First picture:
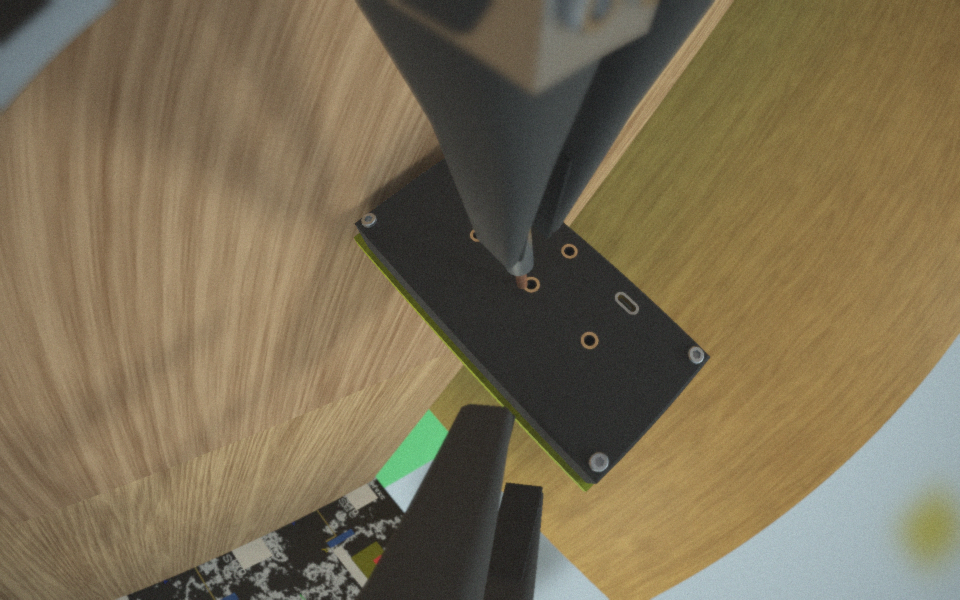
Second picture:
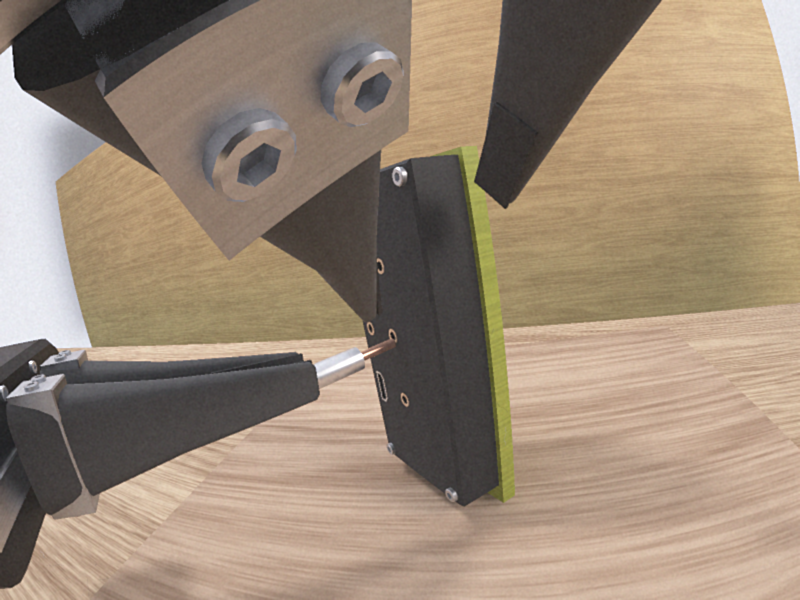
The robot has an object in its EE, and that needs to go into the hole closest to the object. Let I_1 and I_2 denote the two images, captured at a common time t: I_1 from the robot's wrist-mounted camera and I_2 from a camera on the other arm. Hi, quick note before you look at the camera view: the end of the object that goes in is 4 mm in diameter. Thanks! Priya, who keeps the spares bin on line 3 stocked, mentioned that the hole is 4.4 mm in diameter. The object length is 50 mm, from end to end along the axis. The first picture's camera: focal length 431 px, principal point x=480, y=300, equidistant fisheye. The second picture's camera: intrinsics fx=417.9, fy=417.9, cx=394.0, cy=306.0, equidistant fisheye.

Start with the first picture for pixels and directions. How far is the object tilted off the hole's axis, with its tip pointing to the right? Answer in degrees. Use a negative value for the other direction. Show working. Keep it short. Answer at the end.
Tip at x=522, y=285
10 mm back along its center line: x=520, y=273
If it were straight, that would be at x=522, y=273
The difference has a component of 2.2 px to the left
At about 2.76 px/mm, that's 2.2 / 2.76 = 0.8 mm
Its rear end leans asin(0.8 / 10) = 5° that way, so its tip points to the right
So: 5
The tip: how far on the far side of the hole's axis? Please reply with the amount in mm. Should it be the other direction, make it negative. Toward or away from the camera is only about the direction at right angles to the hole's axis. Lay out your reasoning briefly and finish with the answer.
The first picture: tip at x=522, y=285, hole at x=531, y=284
The second picture: tip at x=394, y=342, hole at x=392, y=336
Let g be the gap along the axis, d the offset away from the first picture's camera, and s the offset to the right in the first picture
s ≈ -3.4 mm
In the first picture it looks -0.5 mm out along the axis: 0.43 g + 0.9 d + 0.02 s = -0.5
In the second picture it looks 0.4 mm out along the axis: 0.9 g + 0.4 d + 0.17 s = 0.4
Solving: g = 1.7 mm, d = -1.3 mm
So: -1.3
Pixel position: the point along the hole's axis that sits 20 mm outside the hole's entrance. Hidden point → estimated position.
x=533, y=259
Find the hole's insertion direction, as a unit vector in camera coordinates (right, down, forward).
[0.07, 0.39, 0.92]
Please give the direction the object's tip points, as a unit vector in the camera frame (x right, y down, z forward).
[0.15, 0.39, 0.91]
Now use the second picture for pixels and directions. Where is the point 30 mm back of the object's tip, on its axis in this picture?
x=333, y=369
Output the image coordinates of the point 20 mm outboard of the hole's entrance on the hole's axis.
x=351, y=350
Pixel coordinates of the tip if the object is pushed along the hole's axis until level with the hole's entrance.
x=397, y=341
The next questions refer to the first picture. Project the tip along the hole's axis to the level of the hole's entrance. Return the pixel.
x=522, y=286
